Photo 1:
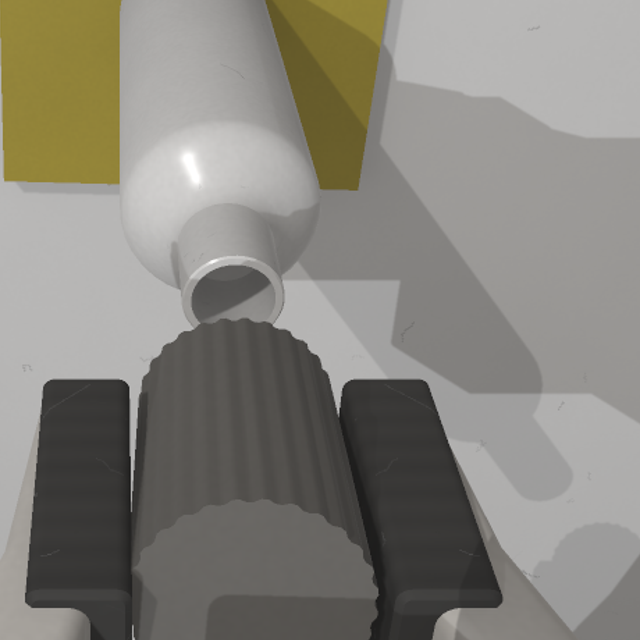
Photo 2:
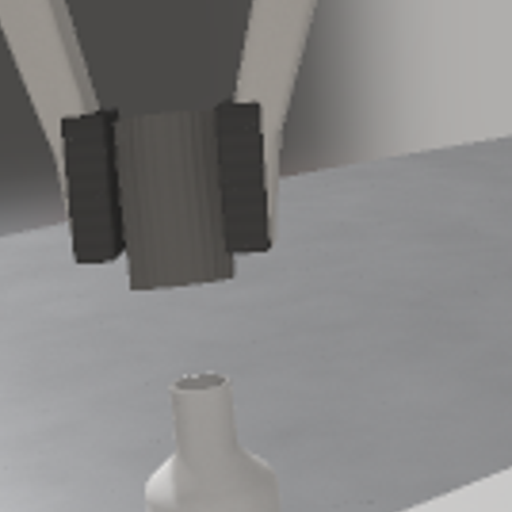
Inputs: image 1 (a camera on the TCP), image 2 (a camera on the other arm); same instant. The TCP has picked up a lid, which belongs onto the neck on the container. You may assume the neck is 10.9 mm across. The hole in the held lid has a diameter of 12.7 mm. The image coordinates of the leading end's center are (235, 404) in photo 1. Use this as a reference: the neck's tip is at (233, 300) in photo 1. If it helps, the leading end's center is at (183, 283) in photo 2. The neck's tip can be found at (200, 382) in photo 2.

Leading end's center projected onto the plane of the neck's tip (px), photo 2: (193, 382)
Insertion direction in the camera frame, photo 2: [0.03, 0.95, 0.32]
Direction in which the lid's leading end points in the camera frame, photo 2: [0.09, 0.98, 0.17]
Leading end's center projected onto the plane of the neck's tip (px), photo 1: (221, 299)
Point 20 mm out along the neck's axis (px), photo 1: (250, 422)

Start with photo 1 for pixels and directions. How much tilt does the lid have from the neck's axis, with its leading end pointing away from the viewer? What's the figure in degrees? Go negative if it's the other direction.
9

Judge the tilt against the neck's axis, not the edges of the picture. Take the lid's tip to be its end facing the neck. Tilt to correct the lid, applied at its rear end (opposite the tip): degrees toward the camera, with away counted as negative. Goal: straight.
-9°

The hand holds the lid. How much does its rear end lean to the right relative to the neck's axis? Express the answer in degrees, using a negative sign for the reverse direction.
-1

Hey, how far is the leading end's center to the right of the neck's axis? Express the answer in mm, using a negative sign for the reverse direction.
-1.2
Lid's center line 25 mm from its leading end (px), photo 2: (167, 136)
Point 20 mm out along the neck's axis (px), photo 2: (189, 269)

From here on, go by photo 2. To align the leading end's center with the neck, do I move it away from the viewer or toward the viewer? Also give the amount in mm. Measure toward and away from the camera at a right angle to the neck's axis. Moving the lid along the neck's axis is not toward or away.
Toward, 0.4 mm
